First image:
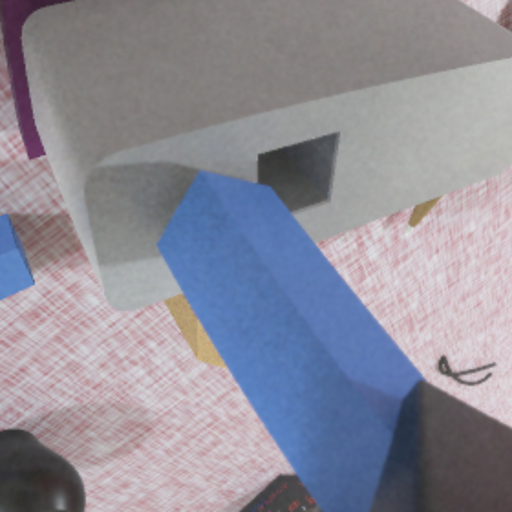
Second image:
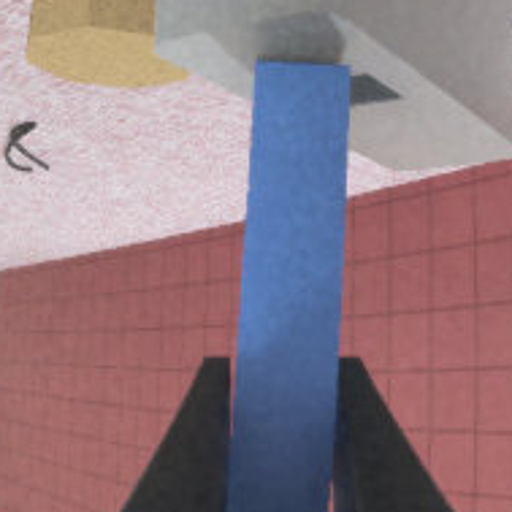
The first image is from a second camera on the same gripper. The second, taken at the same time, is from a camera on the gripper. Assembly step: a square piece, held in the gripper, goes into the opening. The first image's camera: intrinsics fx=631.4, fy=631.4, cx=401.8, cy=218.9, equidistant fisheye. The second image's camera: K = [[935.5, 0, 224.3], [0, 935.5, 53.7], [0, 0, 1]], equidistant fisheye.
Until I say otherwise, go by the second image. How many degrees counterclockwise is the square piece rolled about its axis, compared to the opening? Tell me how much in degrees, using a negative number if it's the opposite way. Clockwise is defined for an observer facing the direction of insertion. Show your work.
Across its leading end, its midline runs from (255, 73) to (346, 78)
Matched to the opening, that would run from (262, 81) to (341, 71)
So it's rolled about 32° clockwise
Answer: -32

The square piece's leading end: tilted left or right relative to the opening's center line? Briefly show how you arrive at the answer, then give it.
Leading end at (300, 76)
50 mm back along its center line: (282, 411)
If it were straight, that would be at (294, 412)
The difference has a component of 12.3 px left
At about 7.08 px/mm, that's 12.3 / 7.08 = 1.7 mm
Its rear end leans asin(1.7 / 50) = 2° that way, so its leading end points right
Answer: right

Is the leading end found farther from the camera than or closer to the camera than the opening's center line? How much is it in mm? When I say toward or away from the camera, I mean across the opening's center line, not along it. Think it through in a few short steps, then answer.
The second image: leading end at (300, 76), opening at (345, 93)
The first image: leading end at (212, 213), opening at (296, 180)
Let g be the gap along the axis, d the offset away from the second image's camera, and s the offset to the right in the second image
s ≈ -7.1 mm
In the second image it looks -2.6 mm out along the axis: 0.95 g + 0.3 d + 0.01 s = -2.6
In the first image it looks -12.8 mm across the axis (right is positive): 0.46 d + 0.89 s = -12.8
Solving: g = 1.8 mm, d = -14.1 mm
Answer: 14.1 mm closer

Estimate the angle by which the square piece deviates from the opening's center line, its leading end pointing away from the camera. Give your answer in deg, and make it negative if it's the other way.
-1

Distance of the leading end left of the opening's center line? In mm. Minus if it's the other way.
7.1

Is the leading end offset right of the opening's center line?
no
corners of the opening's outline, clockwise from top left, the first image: (258, 155), (338, 133), (328, 201), (256, 226)
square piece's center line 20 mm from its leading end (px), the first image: (277, 309)
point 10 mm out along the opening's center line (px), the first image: (329, 217)
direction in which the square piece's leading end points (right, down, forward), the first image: [-0.59, -0.63, 0.50]
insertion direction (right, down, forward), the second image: [0.04, -0.94, 0.34]
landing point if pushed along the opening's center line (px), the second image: (300, 65)
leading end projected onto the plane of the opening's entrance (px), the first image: (208, 206)

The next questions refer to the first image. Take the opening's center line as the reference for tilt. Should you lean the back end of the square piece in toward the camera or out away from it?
toward

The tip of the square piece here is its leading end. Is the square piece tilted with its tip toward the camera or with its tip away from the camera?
It's tilted 2° with its tip toward the camera.
